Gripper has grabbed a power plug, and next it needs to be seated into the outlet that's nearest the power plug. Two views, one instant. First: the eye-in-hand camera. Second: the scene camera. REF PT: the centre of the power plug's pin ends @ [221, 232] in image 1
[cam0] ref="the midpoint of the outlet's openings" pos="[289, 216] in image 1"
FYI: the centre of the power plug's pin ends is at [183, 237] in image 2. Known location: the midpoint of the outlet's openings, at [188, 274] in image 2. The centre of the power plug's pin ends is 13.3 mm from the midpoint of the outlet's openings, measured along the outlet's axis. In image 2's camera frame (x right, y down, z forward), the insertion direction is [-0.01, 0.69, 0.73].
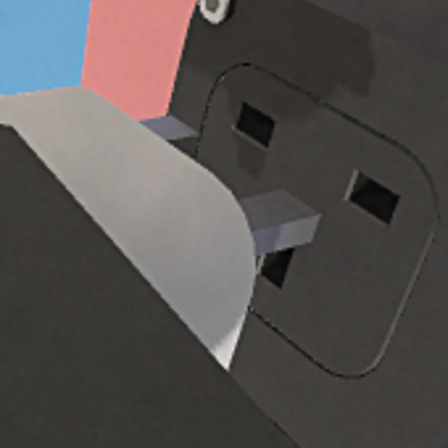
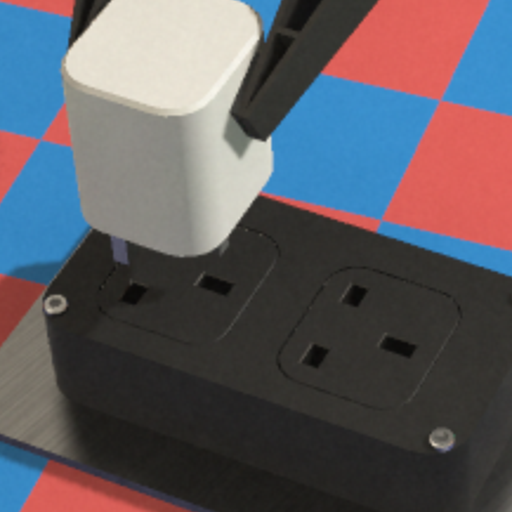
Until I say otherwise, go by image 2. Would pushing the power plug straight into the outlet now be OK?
Yes. It's lined up and straight, so guide it straight in.
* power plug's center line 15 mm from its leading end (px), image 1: [136, 253]
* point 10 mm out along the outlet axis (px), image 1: [238, 229]
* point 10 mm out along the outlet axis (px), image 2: [185, 247]
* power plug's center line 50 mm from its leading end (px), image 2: [167, 87]
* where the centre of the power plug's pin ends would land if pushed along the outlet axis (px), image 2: [187, 274]
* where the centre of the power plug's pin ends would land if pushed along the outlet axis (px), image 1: [289, 215]

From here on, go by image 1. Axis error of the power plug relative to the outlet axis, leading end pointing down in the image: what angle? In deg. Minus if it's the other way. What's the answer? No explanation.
0

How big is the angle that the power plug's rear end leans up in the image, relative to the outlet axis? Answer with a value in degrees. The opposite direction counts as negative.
0
